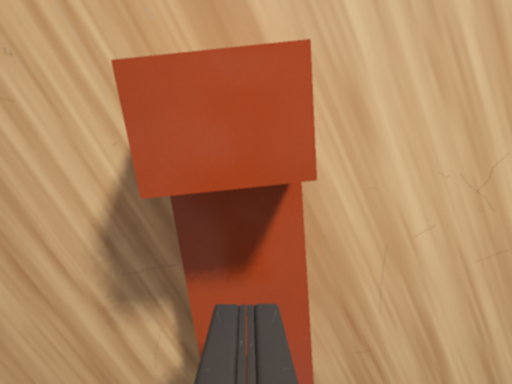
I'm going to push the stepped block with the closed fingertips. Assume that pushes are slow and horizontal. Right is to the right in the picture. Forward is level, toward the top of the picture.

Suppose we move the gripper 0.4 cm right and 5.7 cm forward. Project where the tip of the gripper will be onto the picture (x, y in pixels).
(260, 138)

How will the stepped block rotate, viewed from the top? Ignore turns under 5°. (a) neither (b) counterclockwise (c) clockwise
a

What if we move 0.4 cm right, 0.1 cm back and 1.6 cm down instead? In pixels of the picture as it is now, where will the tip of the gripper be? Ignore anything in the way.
(257, 301)
